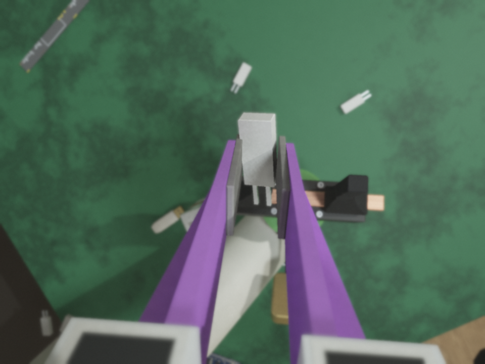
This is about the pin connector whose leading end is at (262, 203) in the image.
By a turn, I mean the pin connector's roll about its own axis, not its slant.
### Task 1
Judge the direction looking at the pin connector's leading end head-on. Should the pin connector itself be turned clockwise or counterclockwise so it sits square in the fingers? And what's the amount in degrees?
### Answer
13° clockwise
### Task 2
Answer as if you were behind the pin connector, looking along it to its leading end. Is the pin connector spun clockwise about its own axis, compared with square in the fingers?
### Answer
Yes
